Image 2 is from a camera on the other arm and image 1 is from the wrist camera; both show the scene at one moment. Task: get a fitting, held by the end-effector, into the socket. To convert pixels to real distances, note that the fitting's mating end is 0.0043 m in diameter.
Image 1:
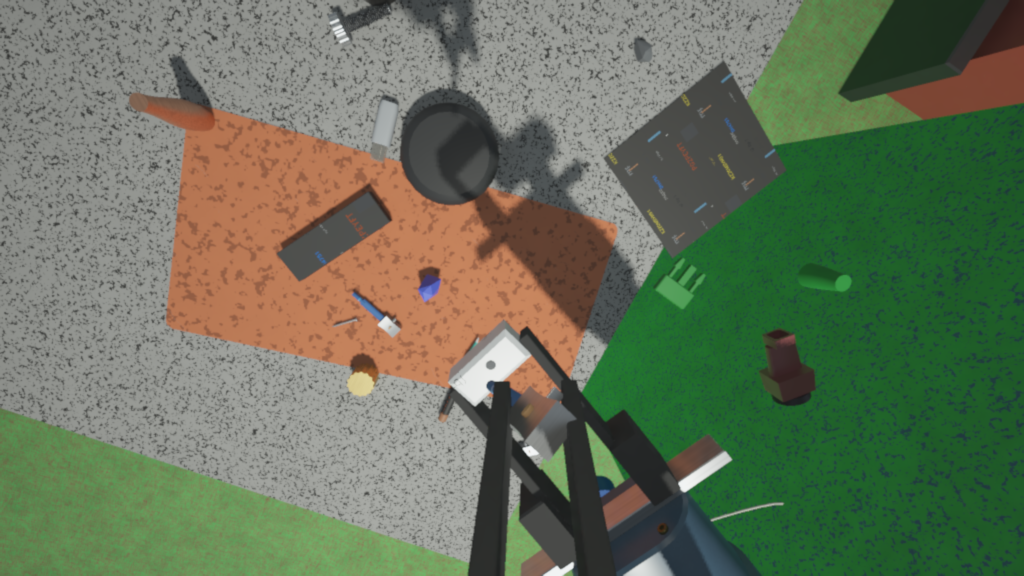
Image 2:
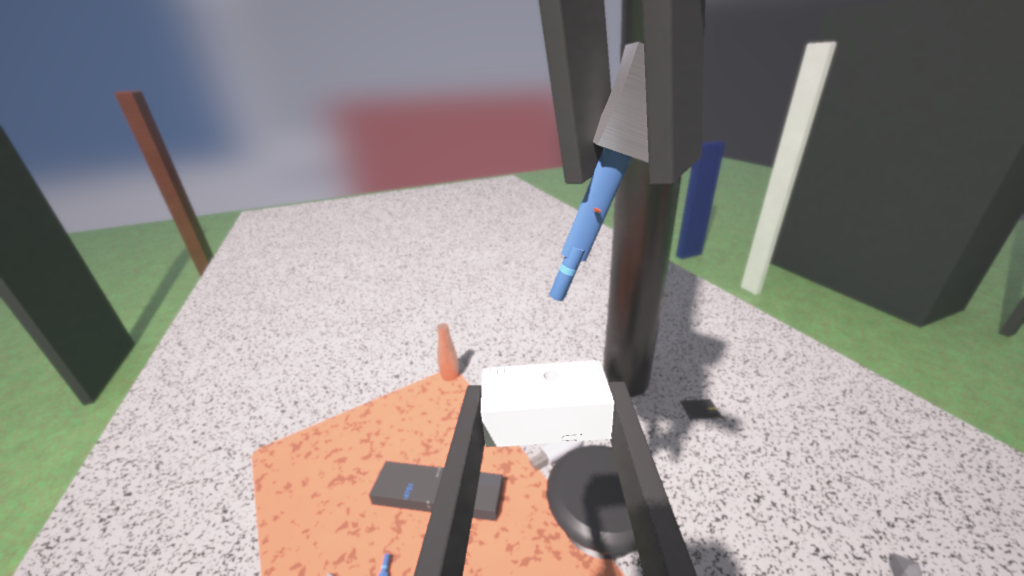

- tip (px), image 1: (491, 385)
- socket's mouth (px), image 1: (490, 365)
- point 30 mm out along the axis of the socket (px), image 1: (492, 399)
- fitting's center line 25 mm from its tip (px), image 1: (511, 400)
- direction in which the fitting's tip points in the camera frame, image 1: [-0.31, 0.04, 0.95]
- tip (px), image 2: (556, 297)
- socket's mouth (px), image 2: (551, 375)
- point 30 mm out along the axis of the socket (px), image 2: (550, 284)
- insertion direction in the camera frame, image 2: [0.06, 0.87, 0.49]
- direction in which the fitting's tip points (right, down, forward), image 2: [-0.31, 0.85, 0.43]
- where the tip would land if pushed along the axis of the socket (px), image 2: (556, 369)
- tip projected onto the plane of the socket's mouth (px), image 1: (490, 358)
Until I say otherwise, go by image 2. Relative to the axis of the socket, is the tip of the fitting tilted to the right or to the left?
left
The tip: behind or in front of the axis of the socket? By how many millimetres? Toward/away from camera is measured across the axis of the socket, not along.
behind, 2 mm
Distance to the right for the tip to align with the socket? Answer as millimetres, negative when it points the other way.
-2
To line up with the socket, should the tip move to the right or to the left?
left
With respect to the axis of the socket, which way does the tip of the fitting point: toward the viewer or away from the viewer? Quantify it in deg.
toward, 4°
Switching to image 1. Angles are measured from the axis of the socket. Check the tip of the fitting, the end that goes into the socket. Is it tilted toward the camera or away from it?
Away from it
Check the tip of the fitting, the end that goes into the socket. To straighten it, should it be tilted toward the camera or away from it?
Toward the camera
